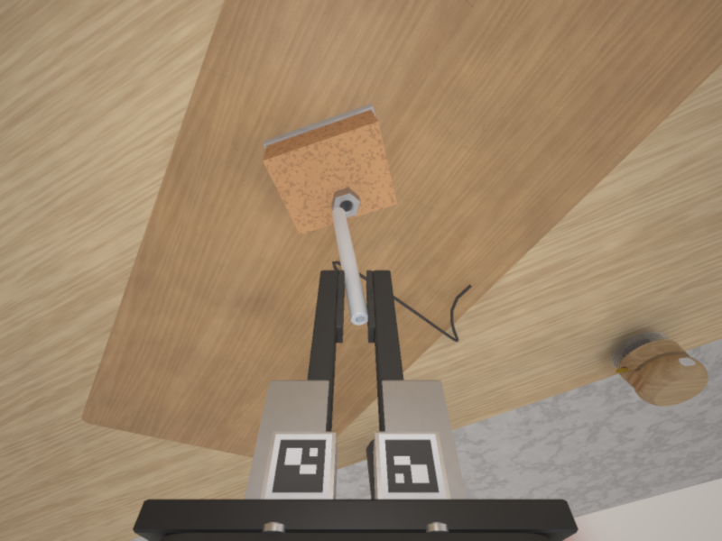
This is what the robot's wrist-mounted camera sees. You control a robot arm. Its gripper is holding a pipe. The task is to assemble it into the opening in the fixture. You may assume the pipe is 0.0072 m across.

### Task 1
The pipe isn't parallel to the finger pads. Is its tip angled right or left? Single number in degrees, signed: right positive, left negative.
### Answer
-8
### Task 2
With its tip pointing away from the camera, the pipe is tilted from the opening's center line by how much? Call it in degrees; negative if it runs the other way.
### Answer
-1
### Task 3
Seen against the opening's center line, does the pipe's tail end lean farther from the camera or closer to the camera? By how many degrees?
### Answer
Farther, 1 deg
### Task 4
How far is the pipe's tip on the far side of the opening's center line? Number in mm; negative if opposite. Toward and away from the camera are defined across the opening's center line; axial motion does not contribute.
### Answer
-3.1
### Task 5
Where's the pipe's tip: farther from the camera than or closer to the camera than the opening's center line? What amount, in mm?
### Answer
Closer, 3.1 mm
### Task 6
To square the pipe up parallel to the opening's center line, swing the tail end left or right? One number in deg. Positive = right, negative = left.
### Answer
-1
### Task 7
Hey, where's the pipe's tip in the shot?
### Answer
(338, 213)
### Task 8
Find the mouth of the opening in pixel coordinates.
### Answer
(346, 206)
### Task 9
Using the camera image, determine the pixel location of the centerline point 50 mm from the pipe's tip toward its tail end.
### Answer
(350, 271)
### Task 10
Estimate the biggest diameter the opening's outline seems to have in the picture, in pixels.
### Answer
13 px
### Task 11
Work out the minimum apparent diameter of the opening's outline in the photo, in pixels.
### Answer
11 px
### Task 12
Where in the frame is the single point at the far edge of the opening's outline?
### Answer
(347, 212)
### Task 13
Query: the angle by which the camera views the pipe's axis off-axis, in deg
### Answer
32 deg
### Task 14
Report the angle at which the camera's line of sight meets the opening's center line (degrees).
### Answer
30 deg
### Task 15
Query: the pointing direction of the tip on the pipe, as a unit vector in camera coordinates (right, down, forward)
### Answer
[-0.15, -0.65, 0.74]
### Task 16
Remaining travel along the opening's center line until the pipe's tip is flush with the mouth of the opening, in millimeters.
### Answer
10.5 mm
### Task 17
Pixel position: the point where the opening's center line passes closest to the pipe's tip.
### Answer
(348, 216)
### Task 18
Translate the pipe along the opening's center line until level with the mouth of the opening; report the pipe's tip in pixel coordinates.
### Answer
(336, 203)
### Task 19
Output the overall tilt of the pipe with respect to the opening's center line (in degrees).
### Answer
2 deg
